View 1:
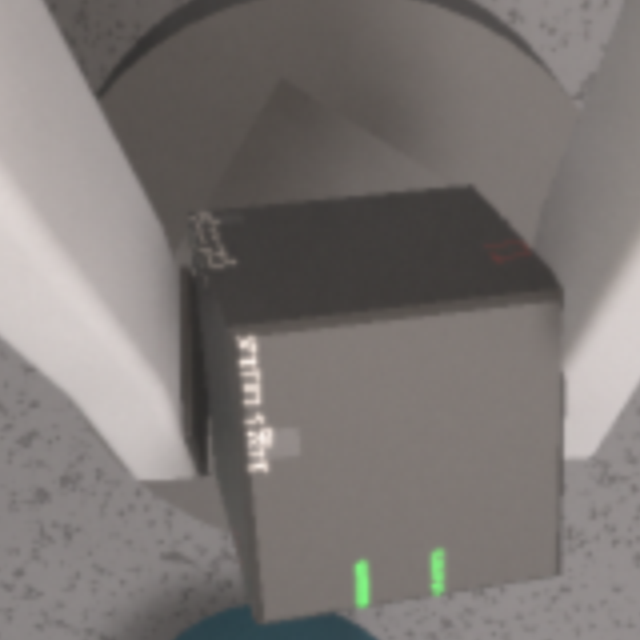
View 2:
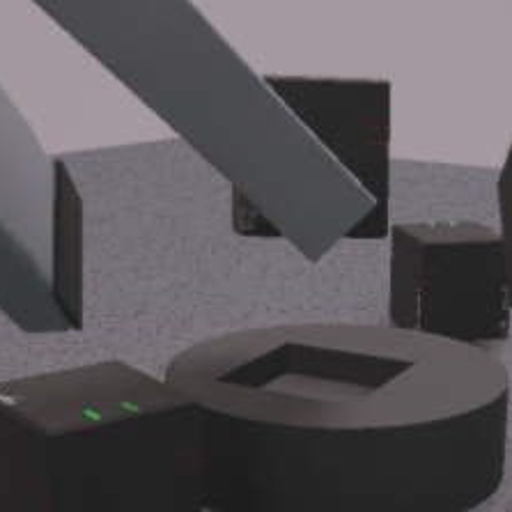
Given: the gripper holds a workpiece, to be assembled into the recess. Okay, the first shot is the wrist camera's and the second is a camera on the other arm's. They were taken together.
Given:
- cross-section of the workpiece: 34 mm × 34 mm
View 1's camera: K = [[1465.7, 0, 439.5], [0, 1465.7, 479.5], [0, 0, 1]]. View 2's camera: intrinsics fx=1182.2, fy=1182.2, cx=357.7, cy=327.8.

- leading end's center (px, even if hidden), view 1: [338, 329]
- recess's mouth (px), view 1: [327, 262]
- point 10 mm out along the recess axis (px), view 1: [329, 285]
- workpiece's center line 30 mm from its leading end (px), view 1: [394, 436]
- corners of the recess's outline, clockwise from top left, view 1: [281, 77], [509, 221], [368, 426], [145, 302]
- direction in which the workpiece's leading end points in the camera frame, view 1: [-0.25, -0.46, 0.85]
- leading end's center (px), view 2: [306, 235]
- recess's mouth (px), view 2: [317, 371]
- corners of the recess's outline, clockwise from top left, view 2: [212, 380], [287, 342], [416, 362], [353, 405]
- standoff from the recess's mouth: 34.6 mm
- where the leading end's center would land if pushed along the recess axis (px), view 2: [304, 370]
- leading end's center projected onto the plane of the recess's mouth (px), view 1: [331, 240]

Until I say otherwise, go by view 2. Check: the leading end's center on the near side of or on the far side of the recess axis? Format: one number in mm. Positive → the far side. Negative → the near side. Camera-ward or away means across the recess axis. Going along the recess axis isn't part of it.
0.4

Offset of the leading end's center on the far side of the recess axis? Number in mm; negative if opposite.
0.4

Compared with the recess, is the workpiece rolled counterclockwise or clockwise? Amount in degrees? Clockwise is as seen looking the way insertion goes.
counterclockwise, 35°

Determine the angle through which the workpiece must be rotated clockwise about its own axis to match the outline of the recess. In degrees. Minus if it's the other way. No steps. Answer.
35

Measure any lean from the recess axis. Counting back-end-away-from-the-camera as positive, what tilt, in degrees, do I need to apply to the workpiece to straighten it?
-10 degrees

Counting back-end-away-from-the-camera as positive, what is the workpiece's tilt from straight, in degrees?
10 degrees

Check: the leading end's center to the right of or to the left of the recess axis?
left

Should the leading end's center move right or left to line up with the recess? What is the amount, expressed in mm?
right, 3.3 mm

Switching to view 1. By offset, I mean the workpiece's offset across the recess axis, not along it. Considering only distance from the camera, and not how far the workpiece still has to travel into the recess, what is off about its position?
It is too close to the camera
